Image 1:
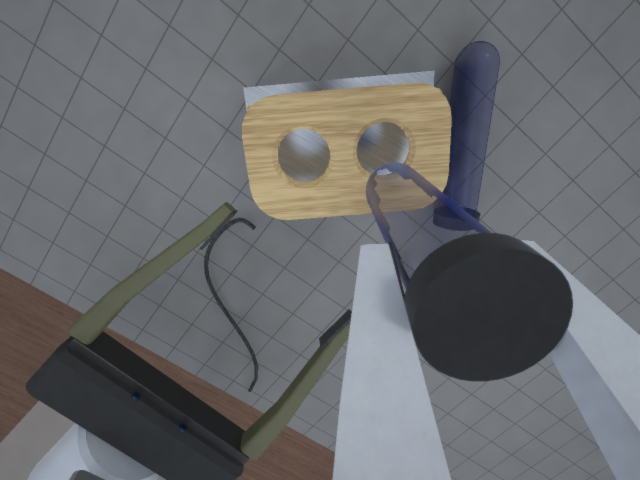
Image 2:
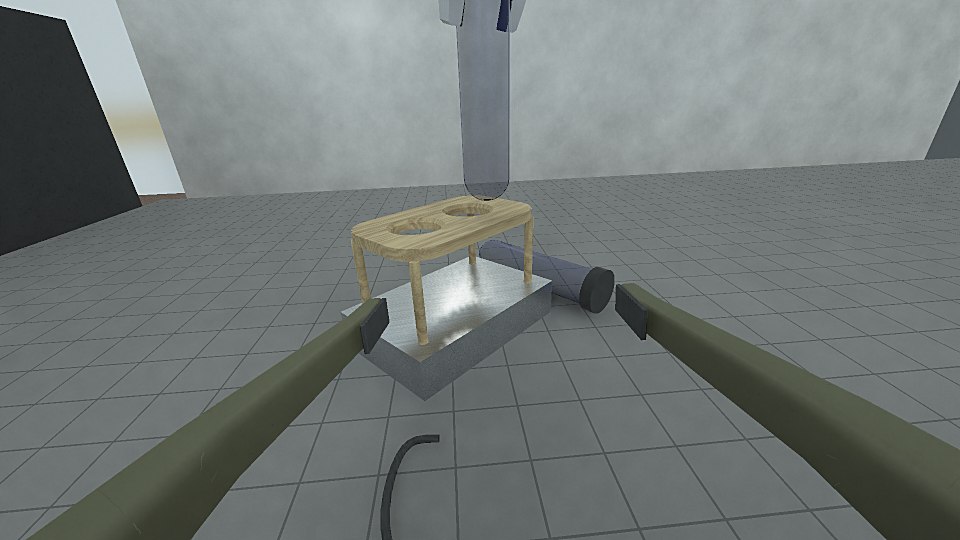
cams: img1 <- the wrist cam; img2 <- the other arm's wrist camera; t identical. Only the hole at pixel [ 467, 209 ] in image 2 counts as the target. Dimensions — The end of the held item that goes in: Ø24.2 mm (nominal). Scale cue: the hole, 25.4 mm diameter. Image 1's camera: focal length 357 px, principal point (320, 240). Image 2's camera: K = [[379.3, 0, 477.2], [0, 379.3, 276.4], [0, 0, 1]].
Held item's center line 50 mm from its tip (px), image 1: (415, 219)
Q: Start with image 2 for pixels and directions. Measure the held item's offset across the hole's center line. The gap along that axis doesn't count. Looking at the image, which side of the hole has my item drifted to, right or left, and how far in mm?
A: Right, 10.9 mm
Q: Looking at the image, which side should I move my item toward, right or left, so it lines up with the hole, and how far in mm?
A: Left, 10.9 mm
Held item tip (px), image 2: (487, 199)
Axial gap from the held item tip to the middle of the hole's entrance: 7.3 mm
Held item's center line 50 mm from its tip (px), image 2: (484, 97)
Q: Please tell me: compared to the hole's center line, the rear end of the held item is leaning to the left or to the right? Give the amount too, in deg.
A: 0°
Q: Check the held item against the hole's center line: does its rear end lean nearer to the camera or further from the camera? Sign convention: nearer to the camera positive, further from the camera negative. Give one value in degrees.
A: 0
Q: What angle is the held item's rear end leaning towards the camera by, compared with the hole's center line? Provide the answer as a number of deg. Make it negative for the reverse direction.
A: 0
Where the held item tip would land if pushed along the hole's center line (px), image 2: (487, 213)
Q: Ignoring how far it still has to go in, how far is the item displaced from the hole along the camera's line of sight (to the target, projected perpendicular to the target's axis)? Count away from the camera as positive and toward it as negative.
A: -9.2 mm
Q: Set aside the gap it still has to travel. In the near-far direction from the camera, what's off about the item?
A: It's too near the camera.
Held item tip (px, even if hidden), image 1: (388, 184)
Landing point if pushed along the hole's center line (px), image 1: (386, 180)
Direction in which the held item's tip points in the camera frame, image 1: [0.00, -0.38, 0.93]
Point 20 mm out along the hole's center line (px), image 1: (392, 157)
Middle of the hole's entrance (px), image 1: (384, 150)
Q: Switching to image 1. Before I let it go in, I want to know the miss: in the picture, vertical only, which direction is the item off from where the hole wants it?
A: Down
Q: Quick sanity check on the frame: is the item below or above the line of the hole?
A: Below
